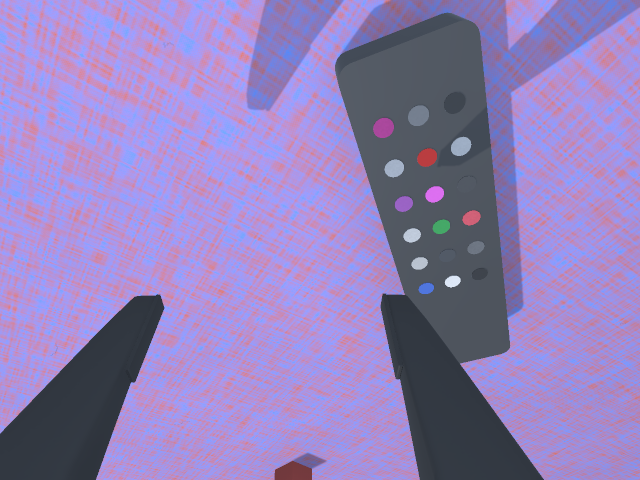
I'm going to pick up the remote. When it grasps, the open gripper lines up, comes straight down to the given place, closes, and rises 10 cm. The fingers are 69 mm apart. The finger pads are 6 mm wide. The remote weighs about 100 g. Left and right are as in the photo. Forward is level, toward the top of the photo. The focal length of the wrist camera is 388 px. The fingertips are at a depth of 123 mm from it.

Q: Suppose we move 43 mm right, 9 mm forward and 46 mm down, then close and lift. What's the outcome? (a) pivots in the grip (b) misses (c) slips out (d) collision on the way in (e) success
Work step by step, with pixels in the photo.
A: Open fingertips: (301, 199) and (471, 200)
Their height above the table: 11 mm
Way in: a finger hits the remote at (479, 202).
Answer: d

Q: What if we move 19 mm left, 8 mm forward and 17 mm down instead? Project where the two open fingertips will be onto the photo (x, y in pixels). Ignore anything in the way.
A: (115, 247) and (321, 247)

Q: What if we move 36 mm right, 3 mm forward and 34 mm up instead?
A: (269, 391) and (548, 387)

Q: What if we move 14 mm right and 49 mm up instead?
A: (162, 464) and (479, 457)

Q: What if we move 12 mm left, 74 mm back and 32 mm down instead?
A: (193, 362) and (333, 360)
